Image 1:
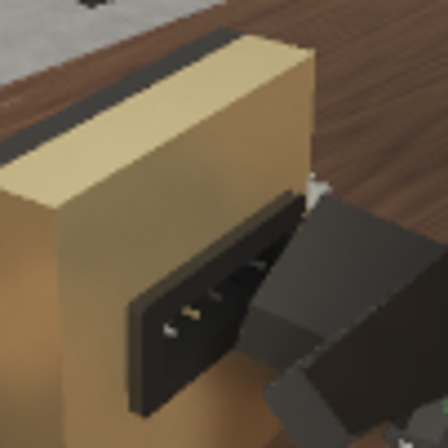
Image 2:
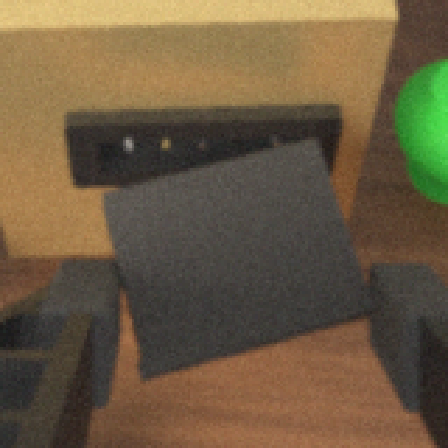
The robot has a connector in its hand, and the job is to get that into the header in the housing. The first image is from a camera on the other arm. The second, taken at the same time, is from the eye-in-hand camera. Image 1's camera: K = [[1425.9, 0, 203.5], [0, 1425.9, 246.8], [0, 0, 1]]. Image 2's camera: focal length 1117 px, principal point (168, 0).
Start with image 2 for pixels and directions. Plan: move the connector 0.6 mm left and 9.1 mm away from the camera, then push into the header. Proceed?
No. Swing the connector's back end 13 degrees left and 16 degrees towards the camera, pivoting on its leading end. Then make that move, and guide it straight in.
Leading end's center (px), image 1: (279, 266)
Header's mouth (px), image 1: (228, 301)
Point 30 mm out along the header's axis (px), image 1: (403, 366)
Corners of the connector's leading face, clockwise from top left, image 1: (321, 191), (306, 235), (233, 349), (248, 303)
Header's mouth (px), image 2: (203, 154)
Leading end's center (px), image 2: (208, 172)
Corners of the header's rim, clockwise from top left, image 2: (98, 142), (309, 136), (304, 165), (101, 172)
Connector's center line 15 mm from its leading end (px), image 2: (236, 269)
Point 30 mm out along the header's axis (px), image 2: (214, 332)
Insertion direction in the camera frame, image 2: [-0.03, -0.77, 0.63]
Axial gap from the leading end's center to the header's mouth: 8.8 mm
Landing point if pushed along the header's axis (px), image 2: (204, 123)
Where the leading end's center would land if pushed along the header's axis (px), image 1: (230, 248)
